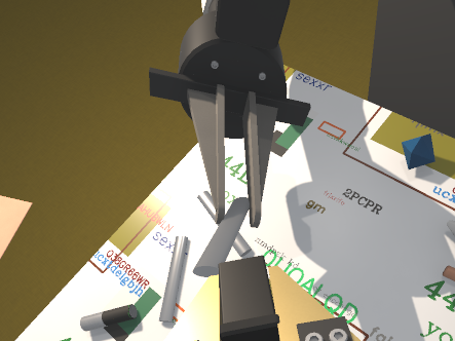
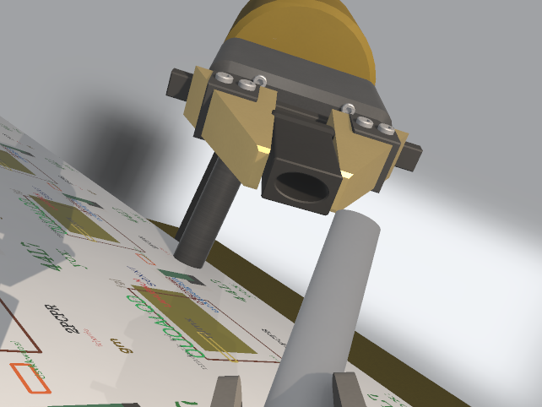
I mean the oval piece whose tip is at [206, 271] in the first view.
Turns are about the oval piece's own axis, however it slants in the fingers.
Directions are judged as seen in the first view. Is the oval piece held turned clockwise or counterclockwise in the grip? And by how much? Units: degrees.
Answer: counterclockwise, 18 degrees
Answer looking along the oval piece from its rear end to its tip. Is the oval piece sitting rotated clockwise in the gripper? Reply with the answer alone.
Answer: yes
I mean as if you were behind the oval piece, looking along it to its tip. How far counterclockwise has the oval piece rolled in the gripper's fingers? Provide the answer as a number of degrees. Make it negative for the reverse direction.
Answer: -18
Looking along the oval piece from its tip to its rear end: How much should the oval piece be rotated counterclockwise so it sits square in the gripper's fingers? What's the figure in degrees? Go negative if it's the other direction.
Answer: -18
